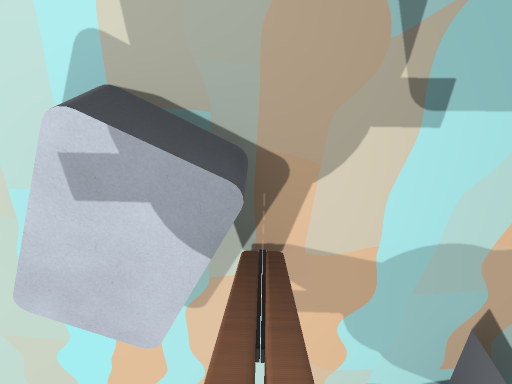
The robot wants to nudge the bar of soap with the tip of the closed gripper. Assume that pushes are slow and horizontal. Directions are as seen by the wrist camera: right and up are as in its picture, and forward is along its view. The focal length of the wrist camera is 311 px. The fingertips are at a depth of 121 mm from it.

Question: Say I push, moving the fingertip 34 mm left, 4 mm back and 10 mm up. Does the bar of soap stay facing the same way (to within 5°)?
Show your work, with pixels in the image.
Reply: The push goes from [262, 257] to [171, 233].
In the image, it goes mostly left.
The center of mass is at [129, 232]. Projected to the push's height, it's at [137, 219].
The push's line passes through the center of mass.
Pushing left, through the center of mass, slides it with almost no turn.
Answer: Yes

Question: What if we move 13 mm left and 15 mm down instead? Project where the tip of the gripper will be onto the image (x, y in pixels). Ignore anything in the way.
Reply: [229, 296]

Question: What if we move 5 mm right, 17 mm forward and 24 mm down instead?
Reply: [273, 303]
